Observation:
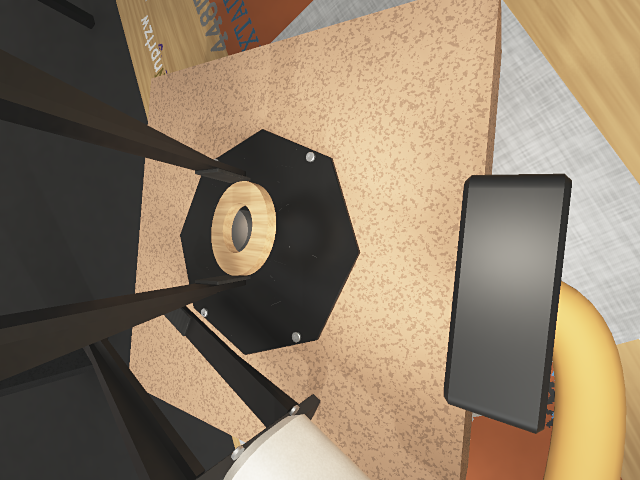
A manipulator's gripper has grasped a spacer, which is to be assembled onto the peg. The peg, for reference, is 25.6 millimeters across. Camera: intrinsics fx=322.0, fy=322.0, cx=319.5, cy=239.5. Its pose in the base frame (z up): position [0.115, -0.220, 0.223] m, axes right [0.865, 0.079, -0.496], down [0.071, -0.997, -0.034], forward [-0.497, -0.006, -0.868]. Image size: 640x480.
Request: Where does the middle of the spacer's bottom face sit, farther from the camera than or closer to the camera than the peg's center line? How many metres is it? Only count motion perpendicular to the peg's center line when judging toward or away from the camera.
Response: 0.0167 m closer

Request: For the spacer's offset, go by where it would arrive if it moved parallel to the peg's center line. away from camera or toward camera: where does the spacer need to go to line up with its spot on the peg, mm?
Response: away from camera, 16.7 mm

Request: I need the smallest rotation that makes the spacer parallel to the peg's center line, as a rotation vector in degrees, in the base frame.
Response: [2, 11, 0]

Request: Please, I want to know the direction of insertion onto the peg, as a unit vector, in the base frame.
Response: [0.00, 0.00, -1.00]

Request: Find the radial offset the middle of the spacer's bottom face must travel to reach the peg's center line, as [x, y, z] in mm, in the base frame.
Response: [-16.7, -1.3, 0.0]

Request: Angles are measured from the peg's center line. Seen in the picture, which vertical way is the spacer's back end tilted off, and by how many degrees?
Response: Up, 2°

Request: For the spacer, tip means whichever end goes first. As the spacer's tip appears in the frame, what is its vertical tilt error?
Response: Tip tilted down

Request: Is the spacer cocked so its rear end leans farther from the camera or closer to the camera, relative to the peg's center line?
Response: farther

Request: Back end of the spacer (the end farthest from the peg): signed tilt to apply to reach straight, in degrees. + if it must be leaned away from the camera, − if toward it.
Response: -11°

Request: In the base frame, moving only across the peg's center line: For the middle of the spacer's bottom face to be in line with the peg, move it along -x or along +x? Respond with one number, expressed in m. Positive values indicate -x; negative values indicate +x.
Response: 0.0167
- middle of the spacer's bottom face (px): (245, 229)
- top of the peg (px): (231, 230)
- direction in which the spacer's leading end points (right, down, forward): [0.65, 0.08, 0.75]
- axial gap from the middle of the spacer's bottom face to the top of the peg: 0.0061 m
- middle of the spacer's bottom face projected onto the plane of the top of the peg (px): (253, 229)
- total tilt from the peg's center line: 12°
